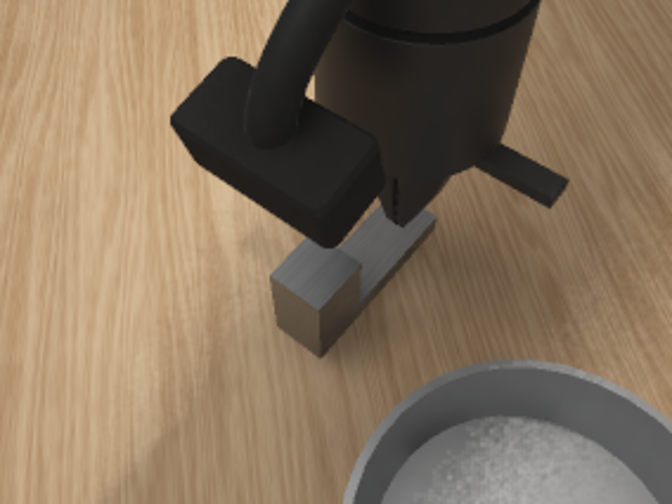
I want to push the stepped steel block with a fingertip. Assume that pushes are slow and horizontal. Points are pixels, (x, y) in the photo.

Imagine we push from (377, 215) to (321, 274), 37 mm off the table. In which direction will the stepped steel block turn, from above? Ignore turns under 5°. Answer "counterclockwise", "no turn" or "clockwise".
no turn
